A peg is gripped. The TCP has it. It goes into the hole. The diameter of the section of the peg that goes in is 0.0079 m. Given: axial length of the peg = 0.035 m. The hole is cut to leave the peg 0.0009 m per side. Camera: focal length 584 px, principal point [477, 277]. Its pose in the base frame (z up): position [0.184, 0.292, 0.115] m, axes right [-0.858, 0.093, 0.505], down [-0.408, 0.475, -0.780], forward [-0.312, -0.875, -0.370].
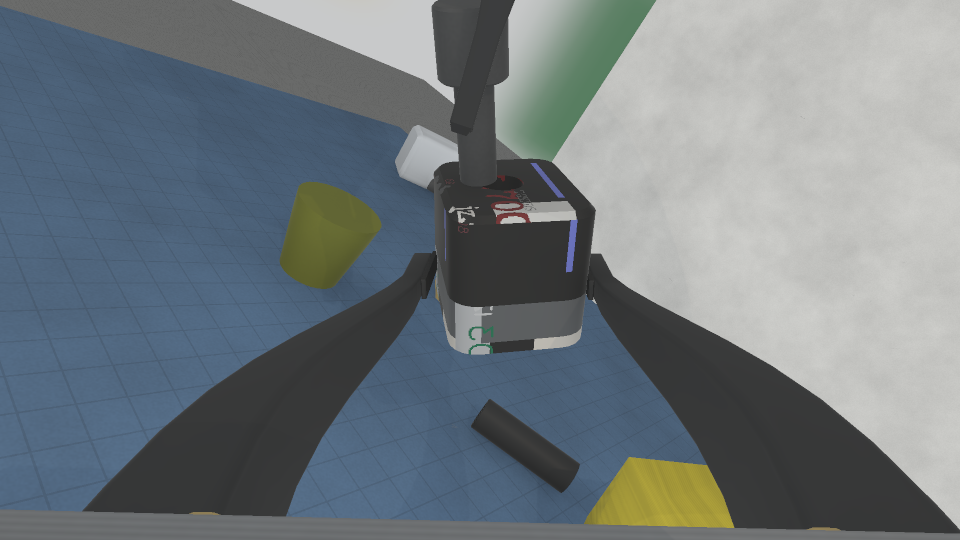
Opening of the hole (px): [501, 182]
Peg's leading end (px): [478, 178]
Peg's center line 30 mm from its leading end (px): [470, 29]
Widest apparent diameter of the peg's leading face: 37 px
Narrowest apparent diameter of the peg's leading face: 16 px
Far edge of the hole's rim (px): [500, 175]
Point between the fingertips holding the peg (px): [465, 119]
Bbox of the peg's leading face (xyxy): [460, 170, 497, 186]
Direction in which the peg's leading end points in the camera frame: [0.05, 0.82, 0.58]
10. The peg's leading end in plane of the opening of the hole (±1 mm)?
Yes
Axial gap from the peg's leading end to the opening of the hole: 0.7 mm
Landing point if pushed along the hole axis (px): [478, 181]
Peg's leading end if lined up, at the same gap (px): [501, 179]
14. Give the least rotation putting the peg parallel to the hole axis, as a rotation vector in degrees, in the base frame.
[6, -4, -3]
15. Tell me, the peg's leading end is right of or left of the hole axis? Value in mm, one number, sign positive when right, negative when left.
-4.8
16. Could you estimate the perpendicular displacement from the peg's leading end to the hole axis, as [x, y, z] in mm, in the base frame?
[-4.1, 0.8, 2.3]
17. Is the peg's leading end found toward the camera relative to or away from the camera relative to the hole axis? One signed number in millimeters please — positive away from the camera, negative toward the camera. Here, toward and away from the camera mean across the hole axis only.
0.3
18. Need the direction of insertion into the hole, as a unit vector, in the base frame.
[-0.49, 0.00, -0.87]
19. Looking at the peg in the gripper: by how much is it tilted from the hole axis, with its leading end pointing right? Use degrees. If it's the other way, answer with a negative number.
3
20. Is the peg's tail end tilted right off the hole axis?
No
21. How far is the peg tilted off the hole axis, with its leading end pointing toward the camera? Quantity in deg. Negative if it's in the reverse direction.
-7
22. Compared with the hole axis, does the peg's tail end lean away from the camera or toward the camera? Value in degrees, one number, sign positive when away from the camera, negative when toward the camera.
-7
